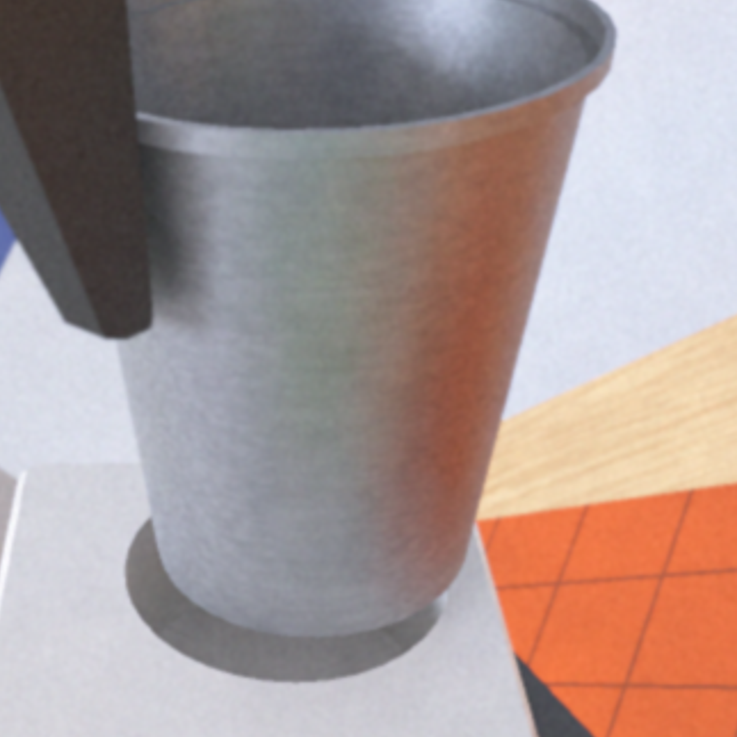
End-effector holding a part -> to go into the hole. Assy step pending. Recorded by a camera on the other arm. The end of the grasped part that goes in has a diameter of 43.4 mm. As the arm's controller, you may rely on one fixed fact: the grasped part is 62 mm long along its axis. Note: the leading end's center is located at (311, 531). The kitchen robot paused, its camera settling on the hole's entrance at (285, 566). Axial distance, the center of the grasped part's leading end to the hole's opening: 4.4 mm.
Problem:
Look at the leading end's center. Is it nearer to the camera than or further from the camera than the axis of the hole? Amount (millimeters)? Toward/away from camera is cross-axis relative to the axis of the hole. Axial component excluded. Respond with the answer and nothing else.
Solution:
Further, 2.9 mm
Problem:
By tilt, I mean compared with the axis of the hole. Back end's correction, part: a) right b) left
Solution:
a
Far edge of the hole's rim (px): (294, 473)
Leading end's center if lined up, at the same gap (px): (287, 542)
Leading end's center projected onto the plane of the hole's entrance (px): (308, 555)
